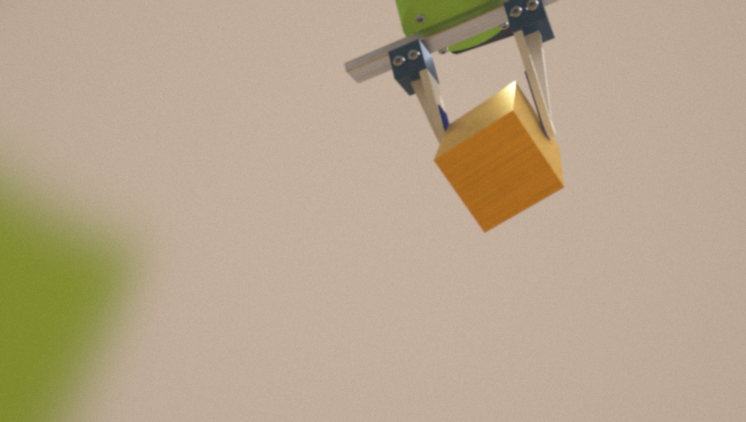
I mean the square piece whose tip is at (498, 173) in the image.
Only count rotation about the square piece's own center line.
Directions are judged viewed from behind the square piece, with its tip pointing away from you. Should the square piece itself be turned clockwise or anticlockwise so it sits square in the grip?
Anticlockwise
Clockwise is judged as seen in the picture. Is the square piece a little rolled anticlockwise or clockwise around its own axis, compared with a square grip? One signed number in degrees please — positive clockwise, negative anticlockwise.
-12
